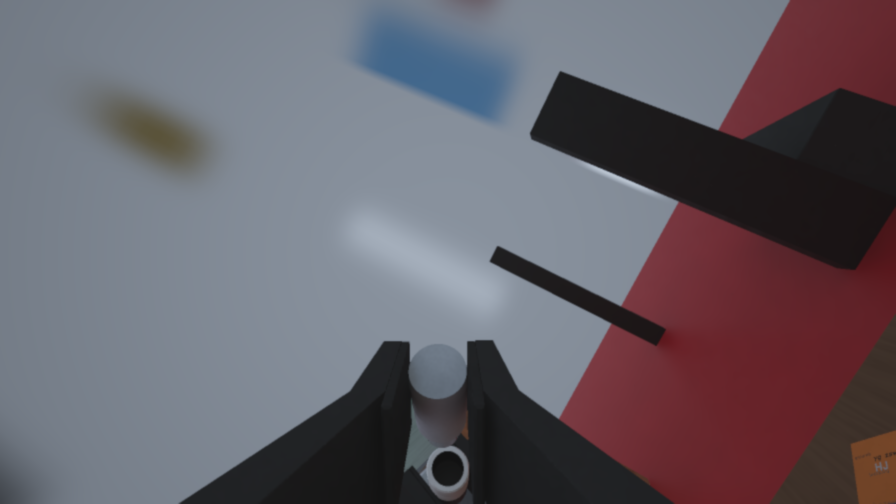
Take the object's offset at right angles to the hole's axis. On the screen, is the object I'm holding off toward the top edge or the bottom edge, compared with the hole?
top
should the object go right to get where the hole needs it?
yes
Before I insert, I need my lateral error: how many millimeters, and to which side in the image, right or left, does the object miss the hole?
1.3 mm, left
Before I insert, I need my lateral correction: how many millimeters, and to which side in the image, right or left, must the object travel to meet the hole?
1.3 mm, right
